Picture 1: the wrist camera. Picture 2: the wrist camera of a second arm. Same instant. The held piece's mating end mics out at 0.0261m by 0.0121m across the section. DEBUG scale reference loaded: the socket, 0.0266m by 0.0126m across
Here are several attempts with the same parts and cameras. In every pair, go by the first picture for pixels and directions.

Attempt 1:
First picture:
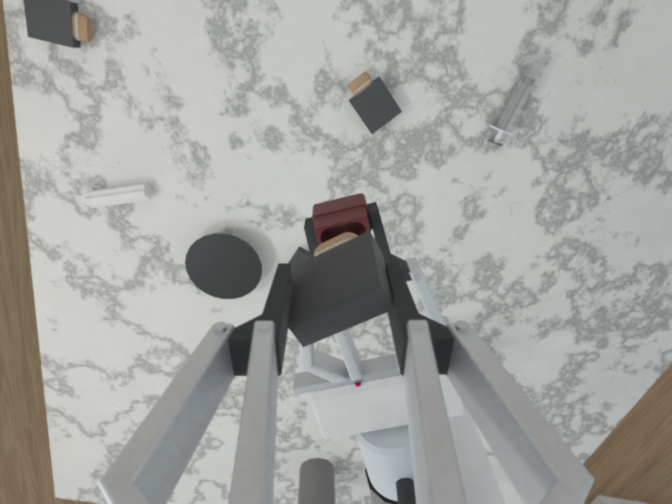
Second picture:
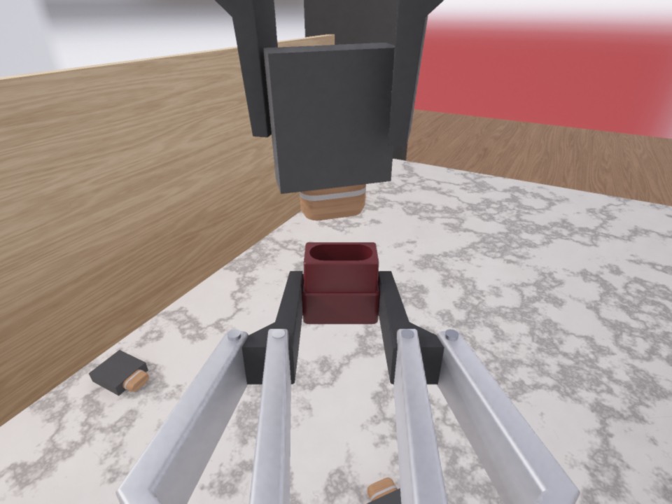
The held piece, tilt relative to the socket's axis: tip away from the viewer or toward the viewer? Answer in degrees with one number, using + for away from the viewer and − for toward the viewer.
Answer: -0.3

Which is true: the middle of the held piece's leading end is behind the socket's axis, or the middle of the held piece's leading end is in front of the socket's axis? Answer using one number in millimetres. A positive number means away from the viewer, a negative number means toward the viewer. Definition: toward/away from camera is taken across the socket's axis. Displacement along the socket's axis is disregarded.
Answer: -2.1

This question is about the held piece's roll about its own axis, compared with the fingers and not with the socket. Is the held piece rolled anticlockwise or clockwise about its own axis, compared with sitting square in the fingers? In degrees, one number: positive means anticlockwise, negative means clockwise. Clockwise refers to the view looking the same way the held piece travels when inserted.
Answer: 28.1

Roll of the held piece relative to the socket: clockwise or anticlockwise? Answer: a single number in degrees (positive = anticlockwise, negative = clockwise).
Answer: 14.2

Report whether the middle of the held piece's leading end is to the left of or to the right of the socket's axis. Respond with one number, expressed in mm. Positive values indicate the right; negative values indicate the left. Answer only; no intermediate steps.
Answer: -3.7

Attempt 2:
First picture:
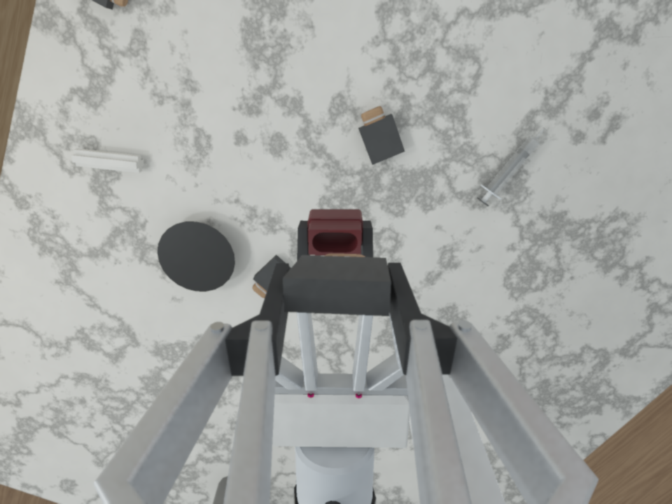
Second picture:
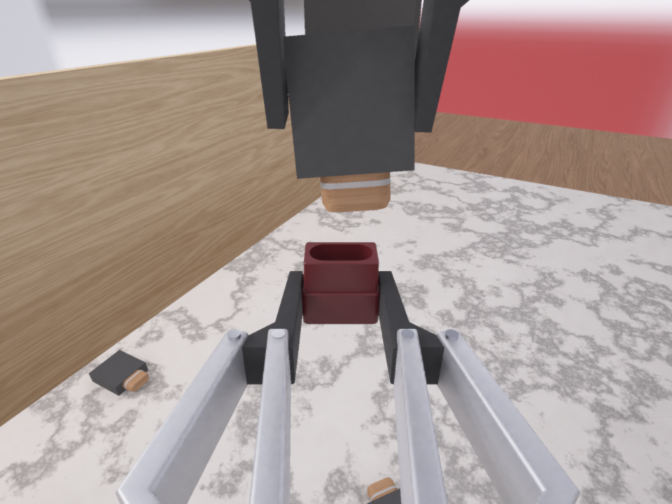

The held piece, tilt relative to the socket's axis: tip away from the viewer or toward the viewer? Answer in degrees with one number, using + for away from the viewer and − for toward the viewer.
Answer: 13.7

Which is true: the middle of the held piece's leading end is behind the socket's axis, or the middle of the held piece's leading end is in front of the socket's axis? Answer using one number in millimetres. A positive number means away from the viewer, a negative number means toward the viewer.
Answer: 2.9

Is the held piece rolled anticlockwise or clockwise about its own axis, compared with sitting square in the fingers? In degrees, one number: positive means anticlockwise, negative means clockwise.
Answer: -0.9

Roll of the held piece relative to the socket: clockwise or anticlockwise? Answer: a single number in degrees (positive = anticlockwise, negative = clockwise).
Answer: 0.0

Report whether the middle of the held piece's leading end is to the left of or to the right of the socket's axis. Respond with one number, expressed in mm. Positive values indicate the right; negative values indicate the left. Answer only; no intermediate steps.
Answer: 5.7

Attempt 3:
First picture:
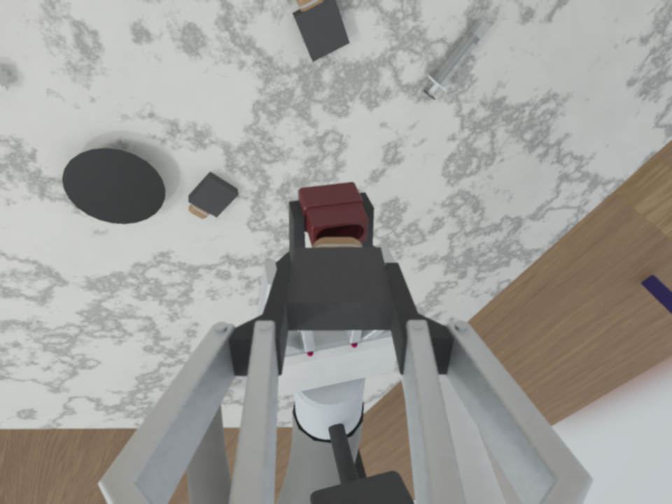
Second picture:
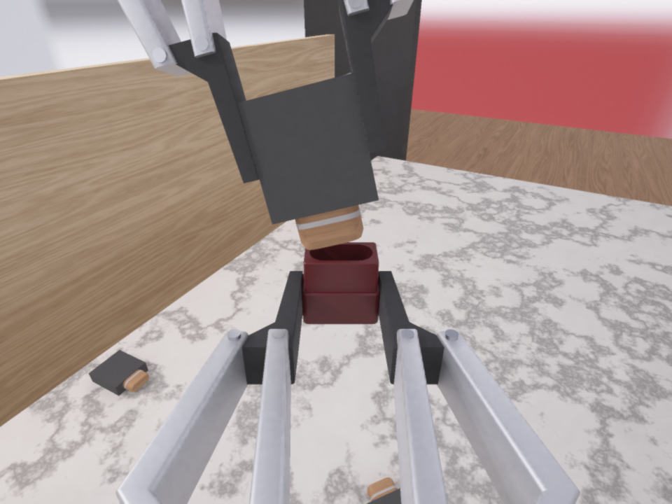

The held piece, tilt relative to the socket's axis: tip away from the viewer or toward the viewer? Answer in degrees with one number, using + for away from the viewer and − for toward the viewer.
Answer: 20.1

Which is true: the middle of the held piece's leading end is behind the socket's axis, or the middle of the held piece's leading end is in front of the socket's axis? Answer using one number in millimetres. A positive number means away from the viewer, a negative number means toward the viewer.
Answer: 1.1

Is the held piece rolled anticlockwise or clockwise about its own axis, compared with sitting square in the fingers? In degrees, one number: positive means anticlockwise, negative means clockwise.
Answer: 0.0

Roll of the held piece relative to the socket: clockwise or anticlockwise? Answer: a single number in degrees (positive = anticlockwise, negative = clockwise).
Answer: 0.0

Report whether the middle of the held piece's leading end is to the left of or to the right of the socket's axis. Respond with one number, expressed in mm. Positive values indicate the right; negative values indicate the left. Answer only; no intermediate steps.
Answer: -3.5
